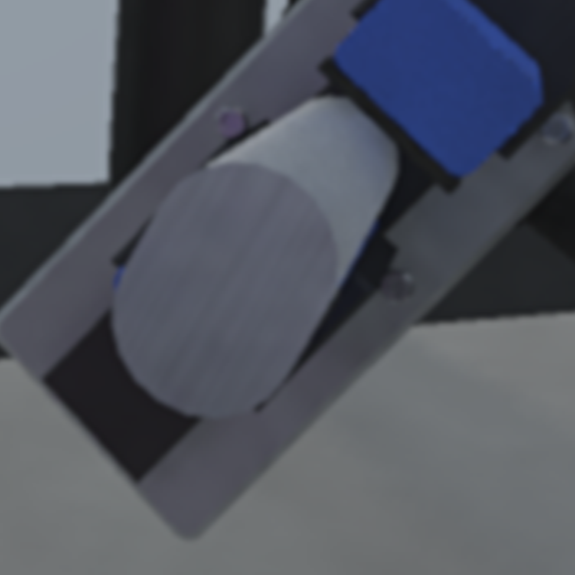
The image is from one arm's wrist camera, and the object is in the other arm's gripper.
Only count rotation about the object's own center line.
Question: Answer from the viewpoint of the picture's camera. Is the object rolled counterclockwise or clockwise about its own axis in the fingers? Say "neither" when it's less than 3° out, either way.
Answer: counterclockwise

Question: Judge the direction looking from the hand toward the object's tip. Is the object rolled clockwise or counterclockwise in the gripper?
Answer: clockwise

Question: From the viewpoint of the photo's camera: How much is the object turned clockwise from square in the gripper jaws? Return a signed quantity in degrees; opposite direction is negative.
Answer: -13.6
